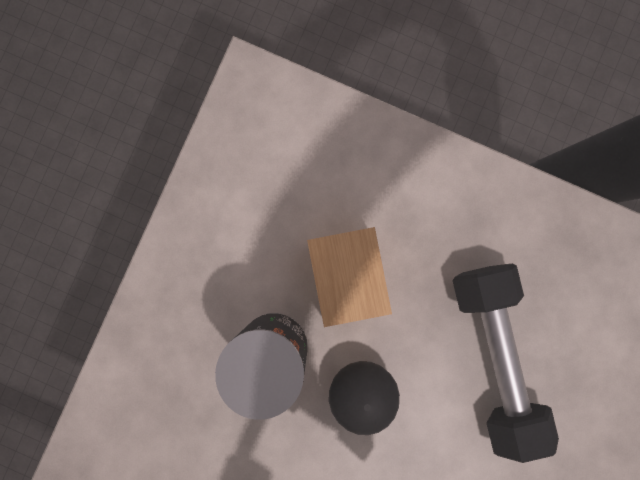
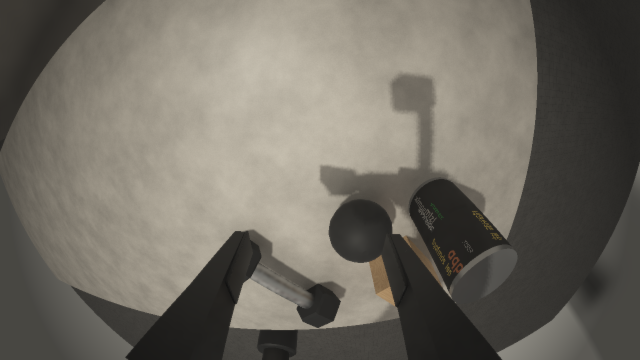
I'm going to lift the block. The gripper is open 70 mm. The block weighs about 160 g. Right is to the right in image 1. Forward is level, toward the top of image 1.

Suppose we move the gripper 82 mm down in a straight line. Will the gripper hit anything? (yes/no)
no
